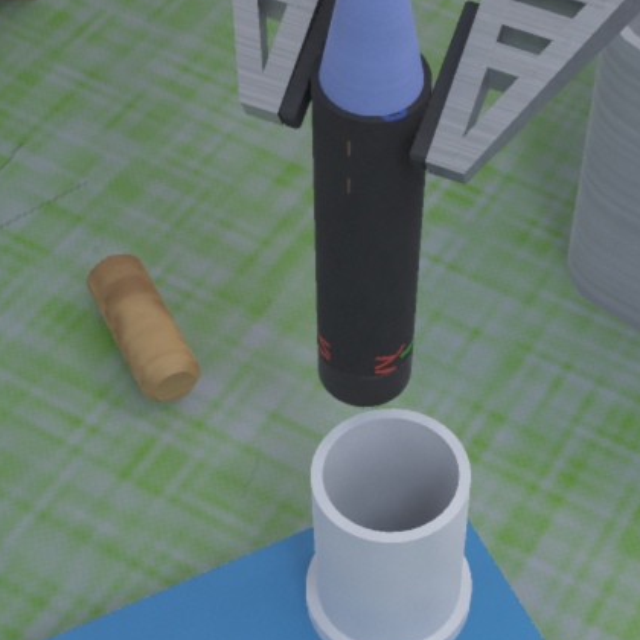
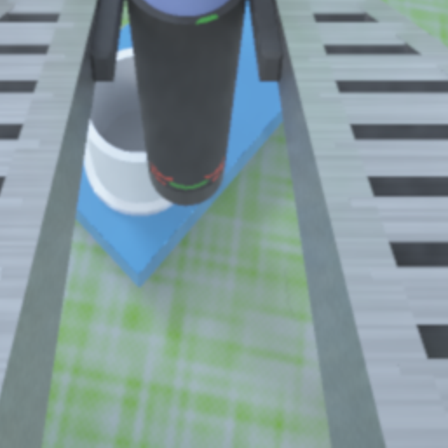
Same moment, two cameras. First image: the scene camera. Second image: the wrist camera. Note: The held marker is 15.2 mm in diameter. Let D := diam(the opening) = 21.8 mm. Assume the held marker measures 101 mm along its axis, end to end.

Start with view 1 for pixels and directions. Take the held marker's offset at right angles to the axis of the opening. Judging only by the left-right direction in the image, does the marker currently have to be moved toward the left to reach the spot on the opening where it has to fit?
No

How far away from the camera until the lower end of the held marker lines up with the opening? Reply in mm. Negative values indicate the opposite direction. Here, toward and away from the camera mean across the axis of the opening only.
-17.5

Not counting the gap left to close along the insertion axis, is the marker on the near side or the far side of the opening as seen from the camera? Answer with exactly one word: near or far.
far

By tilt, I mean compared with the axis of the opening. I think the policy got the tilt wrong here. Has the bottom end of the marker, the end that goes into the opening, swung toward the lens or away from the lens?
away
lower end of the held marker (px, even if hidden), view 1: (364, 370)
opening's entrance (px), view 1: (391, 473)
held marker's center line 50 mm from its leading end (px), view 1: (369, 172)
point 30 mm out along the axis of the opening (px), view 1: (393, 359)
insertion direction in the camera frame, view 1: [-0.08, 0.57, 0.82]
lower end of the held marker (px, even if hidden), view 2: (186, 167)
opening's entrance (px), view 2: (138, 101)
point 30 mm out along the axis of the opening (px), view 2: (136, 41)
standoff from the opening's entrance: 4.0 mm
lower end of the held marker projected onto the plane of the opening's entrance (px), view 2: (185, 173)
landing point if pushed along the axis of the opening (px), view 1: (364, 385)
